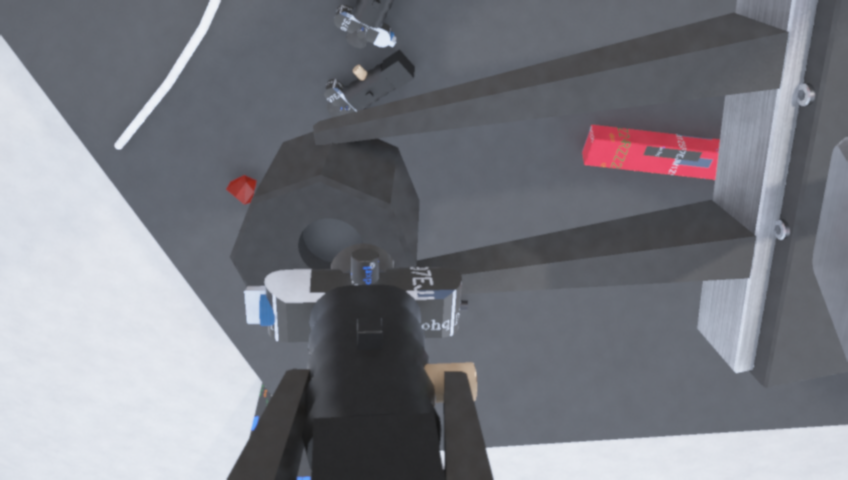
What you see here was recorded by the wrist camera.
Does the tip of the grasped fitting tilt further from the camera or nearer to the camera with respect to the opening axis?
Further
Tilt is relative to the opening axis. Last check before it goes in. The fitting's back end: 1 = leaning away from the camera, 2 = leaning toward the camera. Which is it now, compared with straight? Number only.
2
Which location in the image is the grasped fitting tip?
(362, 270)
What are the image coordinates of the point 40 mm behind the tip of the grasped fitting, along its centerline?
(372, 427)
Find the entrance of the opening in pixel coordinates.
(331, 248)
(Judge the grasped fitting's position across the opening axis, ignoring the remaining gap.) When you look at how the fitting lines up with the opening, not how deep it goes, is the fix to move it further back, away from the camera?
Yes
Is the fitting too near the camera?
Yes
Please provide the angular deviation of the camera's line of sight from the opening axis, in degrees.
30.1°
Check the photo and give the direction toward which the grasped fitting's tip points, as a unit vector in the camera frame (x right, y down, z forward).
[-0.11, -0.46, 0.88]
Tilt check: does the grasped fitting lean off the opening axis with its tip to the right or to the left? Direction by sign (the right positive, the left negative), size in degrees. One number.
-6.7
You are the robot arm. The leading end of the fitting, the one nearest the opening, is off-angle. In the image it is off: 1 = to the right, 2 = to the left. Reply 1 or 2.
2
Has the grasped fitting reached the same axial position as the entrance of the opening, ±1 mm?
No
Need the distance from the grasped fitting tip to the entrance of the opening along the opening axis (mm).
15.5 mm
